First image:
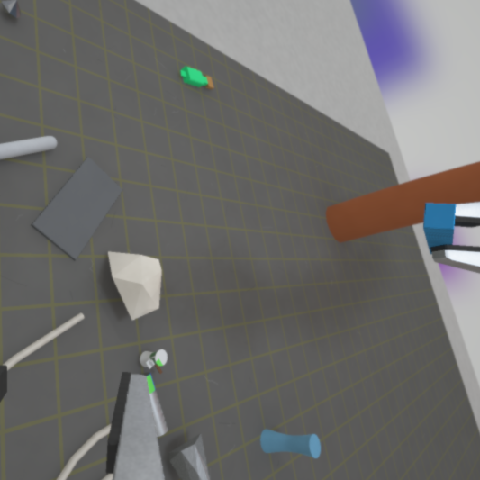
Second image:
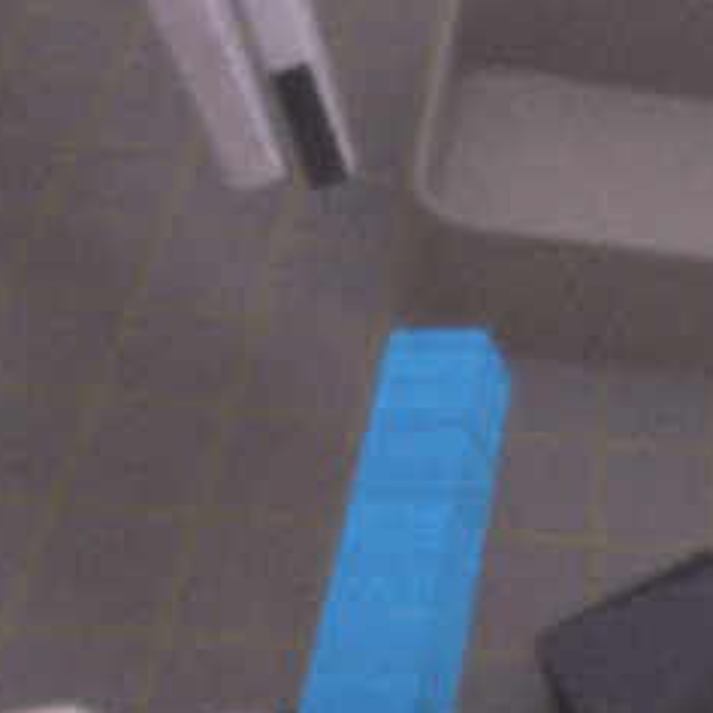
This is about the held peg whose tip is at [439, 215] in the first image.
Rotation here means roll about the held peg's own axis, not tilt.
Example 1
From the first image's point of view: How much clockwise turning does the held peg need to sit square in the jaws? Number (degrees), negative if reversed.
-10
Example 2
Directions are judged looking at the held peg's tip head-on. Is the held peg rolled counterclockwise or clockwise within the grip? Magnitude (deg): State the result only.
Clockwise, 10°
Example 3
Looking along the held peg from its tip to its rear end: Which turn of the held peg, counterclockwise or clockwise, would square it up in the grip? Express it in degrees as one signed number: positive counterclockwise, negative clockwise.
10
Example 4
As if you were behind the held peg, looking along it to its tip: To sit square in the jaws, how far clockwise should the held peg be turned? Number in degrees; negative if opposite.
10
